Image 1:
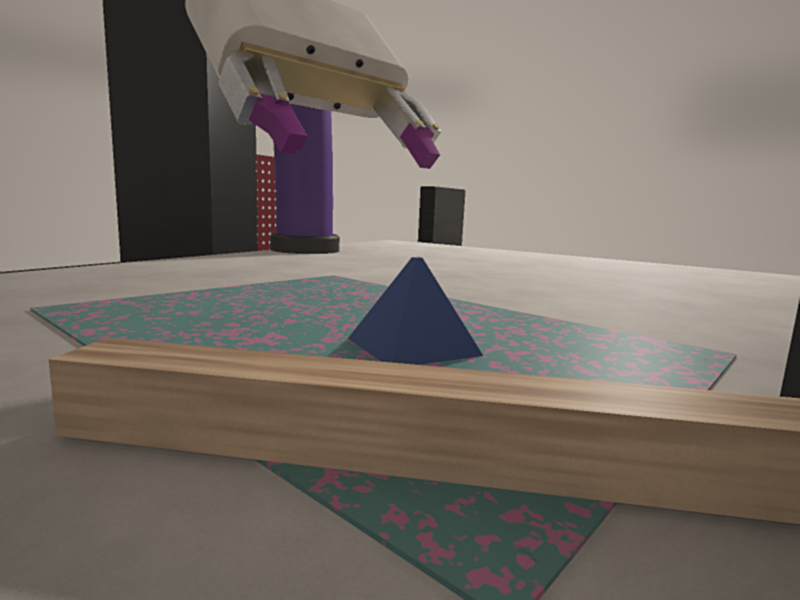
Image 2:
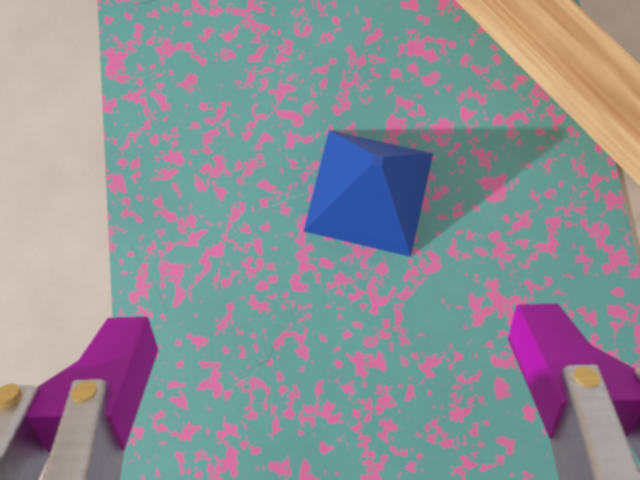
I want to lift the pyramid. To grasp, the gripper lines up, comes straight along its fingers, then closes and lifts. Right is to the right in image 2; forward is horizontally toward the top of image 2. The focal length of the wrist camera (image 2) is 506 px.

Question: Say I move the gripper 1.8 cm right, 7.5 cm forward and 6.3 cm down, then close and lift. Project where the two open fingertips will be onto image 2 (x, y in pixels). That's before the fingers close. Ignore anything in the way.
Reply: [268, 132] and [489, 124]

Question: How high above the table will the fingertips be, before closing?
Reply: 2.9 cm

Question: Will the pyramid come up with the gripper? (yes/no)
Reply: no

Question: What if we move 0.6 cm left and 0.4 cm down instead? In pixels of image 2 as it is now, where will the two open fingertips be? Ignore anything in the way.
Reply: [135, 335] and [480, 324]
